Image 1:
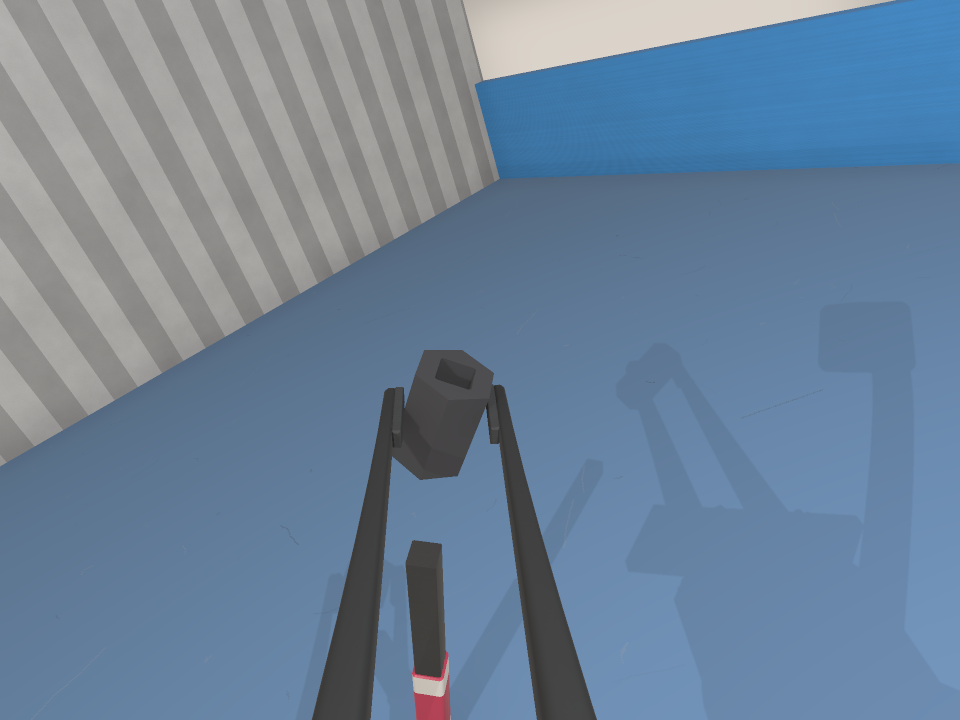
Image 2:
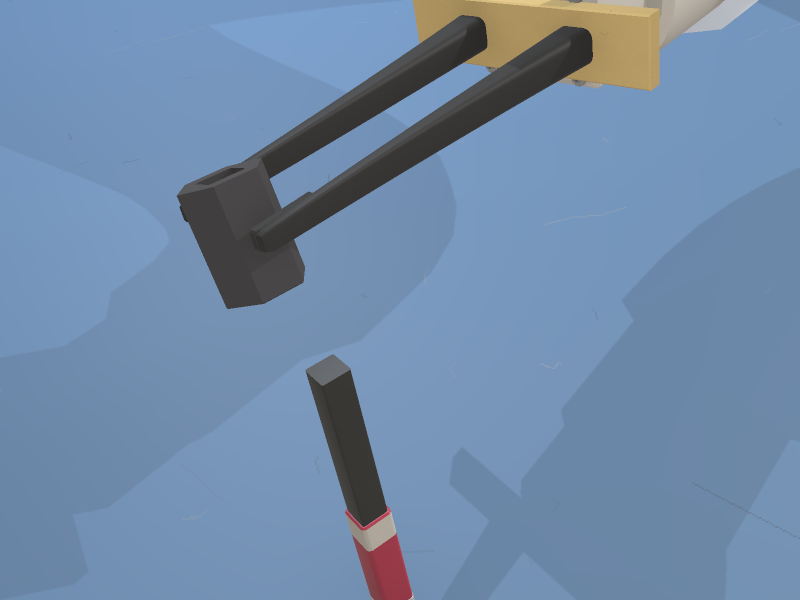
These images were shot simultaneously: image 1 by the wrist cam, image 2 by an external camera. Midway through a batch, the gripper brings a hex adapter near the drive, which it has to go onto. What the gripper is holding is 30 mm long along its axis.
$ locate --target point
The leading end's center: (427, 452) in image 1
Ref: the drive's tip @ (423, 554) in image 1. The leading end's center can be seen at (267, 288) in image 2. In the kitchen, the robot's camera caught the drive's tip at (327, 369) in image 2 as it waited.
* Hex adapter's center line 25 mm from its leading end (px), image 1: (450, 387)
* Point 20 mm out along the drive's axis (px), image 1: (421, 507)
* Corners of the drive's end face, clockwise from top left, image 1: (412, 539), (442, 543), (435, 568), (404, 564)
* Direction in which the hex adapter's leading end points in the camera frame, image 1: [-0.29, 0.78, 0.56]
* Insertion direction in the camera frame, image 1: [-0.01, 0.84, 0.54]
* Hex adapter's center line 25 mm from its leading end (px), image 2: (228, 195)
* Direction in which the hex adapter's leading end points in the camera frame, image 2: [0.32, 0.88, 0.34]
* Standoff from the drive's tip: 32.7 mm
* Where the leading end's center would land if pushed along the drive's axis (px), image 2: (297, 386)
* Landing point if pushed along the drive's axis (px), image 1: (431, 530)

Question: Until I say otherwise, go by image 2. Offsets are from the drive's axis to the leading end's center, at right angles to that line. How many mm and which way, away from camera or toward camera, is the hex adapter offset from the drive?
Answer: 3.1 mm toward the camera.

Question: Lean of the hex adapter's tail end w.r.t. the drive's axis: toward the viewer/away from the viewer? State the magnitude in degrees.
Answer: Away, 16°

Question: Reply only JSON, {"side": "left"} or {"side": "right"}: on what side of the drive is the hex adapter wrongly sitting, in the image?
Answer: {"side": "left"}

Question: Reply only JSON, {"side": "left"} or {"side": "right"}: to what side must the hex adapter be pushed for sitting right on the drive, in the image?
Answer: {"side": "right"}
